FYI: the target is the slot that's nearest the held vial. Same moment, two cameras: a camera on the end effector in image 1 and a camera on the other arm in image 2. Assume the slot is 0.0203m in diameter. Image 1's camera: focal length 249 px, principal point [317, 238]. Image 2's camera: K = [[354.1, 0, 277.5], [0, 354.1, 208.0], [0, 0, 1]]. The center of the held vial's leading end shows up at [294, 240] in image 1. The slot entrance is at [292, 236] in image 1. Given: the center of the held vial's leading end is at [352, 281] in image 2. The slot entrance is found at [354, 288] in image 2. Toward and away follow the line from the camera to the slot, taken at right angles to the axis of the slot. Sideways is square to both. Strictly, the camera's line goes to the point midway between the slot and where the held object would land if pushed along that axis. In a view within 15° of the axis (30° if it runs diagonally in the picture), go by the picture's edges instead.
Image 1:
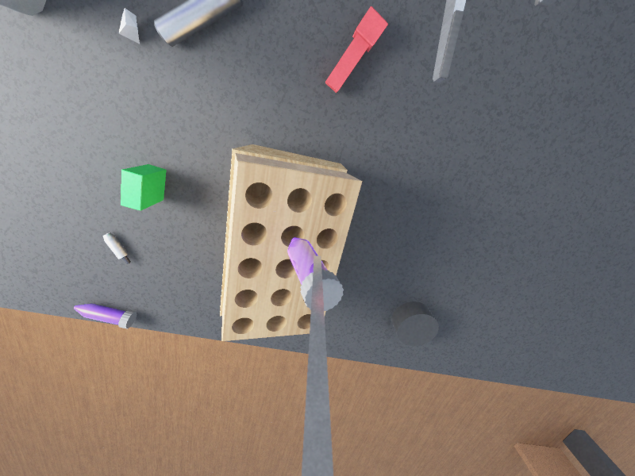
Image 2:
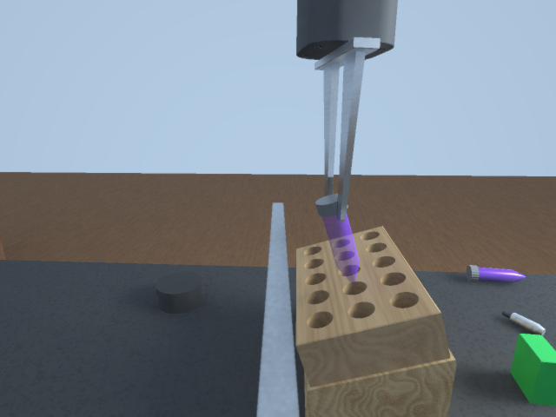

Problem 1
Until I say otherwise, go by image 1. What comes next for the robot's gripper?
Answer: It's lined up and straight, so slide it straight in.
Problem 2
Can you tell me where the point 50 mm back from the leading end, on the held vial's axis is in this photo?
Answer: [312, 273]
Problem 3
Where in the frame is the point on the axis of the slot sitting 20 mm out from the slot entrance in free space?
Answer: [298, 247]
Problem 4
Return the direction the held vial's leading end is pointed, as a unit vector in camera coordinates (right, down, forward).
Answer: [-0.31, -0.43, 0.85]
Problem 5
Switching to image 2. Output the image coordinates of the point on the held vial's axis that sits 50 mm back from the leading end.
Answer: [337, 226]
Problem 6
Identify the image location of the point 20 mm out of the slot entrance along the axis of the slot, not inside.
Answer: [348, 267]
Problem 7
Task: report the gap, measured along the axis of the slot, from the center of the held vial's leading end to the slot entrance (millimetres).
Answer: 6.6 mm
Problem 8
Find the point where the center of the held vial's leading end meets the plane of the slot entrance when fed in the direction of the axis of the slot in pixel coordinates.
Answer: [354, 288]
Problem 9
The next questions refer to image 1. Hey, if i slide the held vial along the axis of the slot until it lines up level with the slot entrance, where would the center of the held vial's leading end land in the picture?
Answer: [292, 236]
